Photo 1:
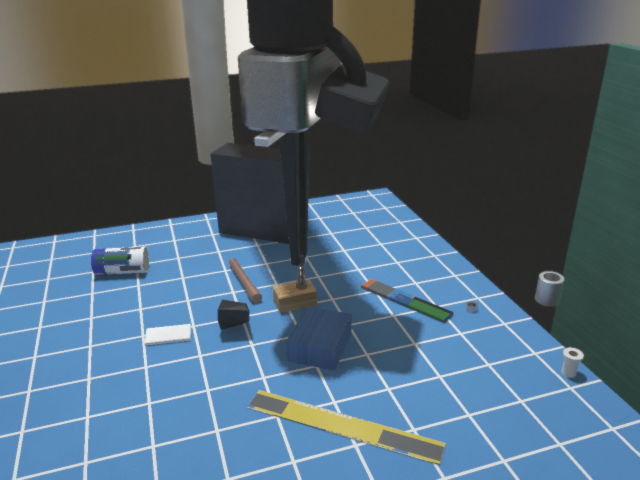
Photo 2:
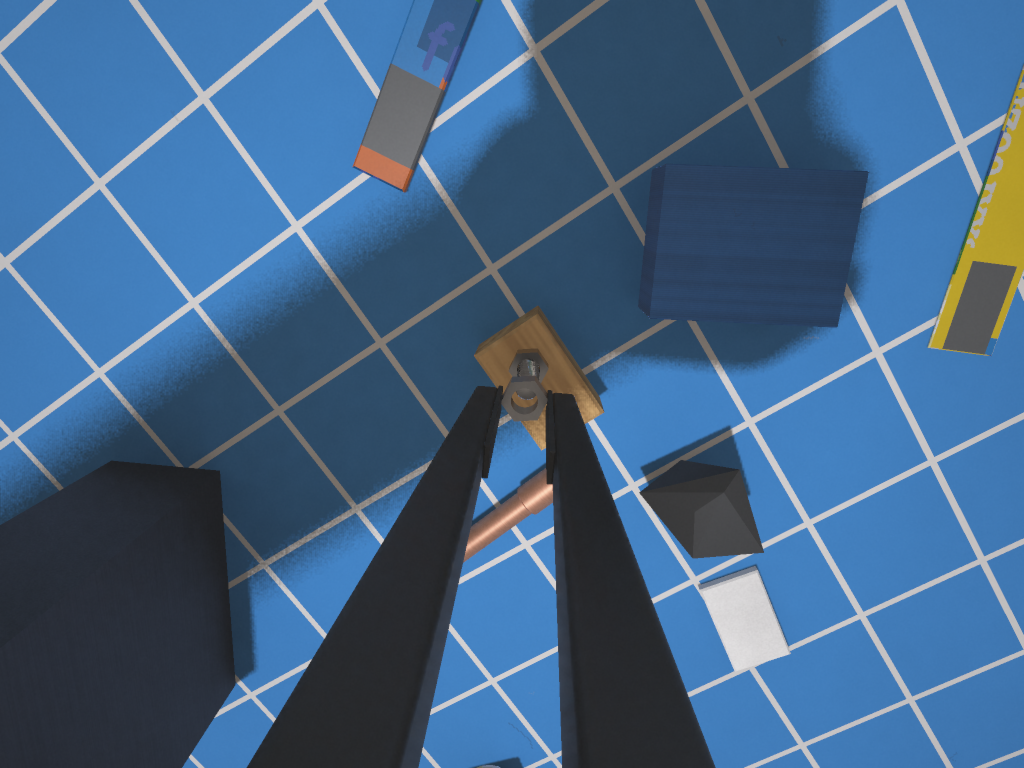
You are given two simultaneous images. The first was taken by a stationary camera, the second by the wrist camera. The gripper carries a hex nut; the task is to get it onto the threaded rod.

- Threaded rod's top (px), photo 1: (301, 264)
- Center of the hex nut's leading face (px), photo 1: (300, 261)
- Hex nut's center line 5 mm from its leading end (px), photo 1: (300, 256)
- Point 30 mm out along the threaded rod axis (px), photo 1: (300, 234)
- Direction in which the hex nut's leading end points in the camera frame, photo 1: [0.02, 0.89, 0.46]
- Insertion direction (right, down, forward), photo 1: [0.02, 0.89, 0.46]
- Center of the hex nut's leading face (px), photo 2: (524, 394)
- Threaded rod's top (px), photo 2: (527, 388)
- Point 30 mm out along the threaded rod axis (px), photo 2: (523, 433)
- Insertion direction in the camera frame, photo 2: [0.05, -0.28, 0.96]
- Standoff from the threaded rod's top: 3 mm
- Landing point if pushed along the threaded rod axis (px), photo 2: (525, 390)
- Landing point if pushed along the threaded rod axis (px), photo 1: (300, 264)

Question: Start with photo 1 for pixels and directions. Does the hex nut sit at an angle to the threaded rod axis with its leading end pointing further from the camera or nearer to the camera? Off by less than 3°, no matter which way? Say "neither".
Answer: neither

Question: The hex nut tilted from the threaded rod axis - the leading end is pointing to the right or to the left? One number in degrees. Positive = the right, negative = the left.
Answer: 0
